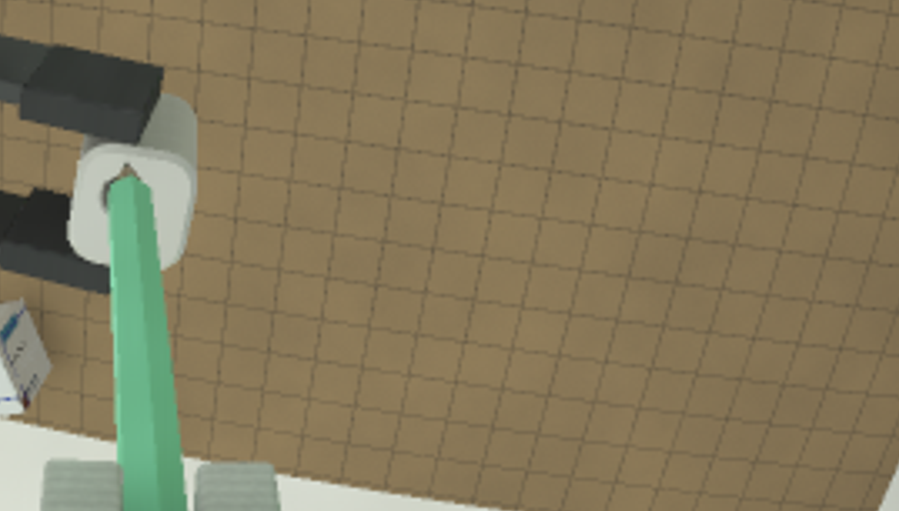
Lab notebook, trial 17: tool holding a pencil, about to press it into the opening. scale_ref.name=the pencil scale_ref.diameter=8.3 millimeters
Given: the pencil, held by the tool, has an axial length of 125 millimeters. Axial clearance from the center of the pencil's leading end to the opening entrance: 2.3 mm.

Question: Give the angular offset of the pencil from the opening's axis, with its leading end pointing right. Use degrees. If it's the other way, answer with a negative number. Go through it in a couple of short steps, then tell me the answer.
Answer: Leading end at x=126, y=164
50 mm back along its center line: x=136, y=293
If it were straight, that would be at x=112, y=305
The difference has a component of 23.3 px right
At about 6.62 px/mm, that's 23.3 / 6.62 = 3.5 mm
Its back end leans asin(3.5 / 50) = 4° that way, so its leading end points left
=> -4
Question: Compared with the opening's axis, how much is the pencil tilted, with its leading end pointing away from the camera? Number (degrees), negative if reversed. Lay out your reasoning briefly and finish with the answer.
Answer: Leading end at x=126, y=164
50 mm back along its center line: x=136, y=293
If it were straight, that would be at x=112, y=305
The difference has a component of 14.4 px closer to the camera
At about 5.59 px/mm, that's 14.4 / 5.59 = 2.6 mm
Its back end leans asin(2.6 / 50) = 3° that way, so its leading end points farther from the camera
=> 3
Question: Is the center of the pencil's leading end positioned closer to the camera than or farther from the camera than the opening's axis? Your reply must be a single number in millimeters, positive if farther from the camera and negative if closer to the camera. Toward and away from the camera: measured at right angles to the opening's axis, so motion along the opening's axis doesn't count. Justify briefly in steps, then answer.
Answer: Leading end at x=126, y=164, opening at x=125, y=197
Gap along the axis ≈ 2.3 mm
Pushed straight in, it lands at x=127, y=159
Its miss has a component of 38.4 px closer to the camera
Scale that way ≈ 4.69 px/mm
Offset = 38.4 / 4.69 = 8.2 mm
=> -8.2
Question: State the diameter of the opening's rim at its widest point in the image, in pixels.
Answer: 47
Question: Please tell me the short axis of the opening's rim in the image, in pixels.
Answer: 42
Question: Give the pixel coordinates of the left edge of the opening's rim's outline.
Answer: x=101, y=195
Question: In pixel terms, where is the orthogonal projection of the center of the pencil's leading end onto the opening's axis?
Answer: x=124, y=203
